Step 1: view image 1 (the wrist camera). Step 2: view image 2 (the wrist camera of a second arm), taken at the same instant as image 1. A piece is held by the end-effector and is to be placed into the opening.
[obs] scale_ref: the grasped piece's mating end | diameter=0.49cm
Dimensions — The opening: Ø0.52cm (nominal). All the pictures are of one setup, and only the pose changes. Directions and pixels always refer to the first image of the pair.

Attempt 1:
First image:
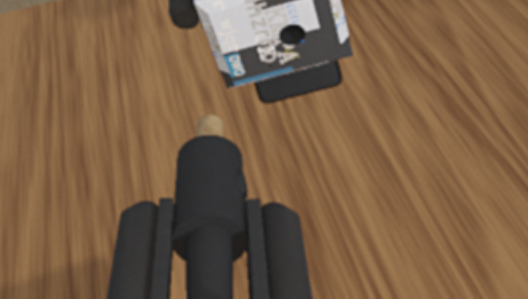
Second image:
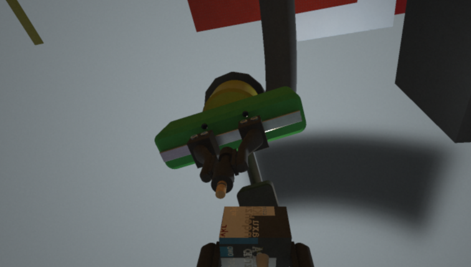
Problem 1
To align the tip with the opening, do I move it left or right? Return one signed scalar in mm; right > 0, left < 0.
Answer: 18.3
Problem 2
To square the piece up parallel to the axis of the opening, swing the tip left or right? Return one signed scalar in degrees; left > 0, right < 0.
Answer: 3

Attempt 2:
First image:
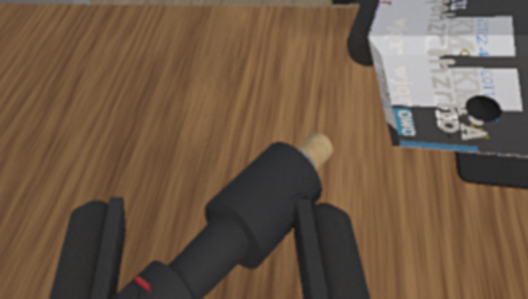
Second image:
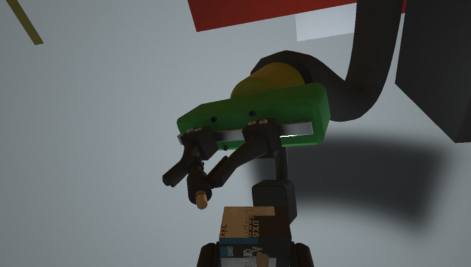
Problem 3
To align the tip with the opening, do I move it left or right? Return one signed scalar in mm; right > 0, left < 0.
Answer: 23.5
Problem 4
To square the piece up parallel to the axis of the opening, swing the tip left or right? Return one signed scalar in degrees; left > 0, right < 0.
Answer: 19

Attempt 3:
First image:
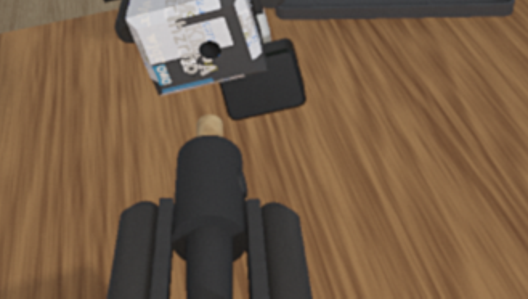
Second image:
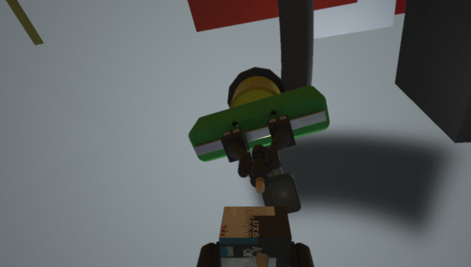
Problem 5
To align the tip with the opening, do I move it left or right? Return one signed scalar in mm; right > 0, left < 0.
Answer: 0.0
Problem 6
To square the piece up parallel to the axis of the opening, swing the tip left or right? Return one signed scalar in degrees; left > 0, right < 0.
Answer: 0
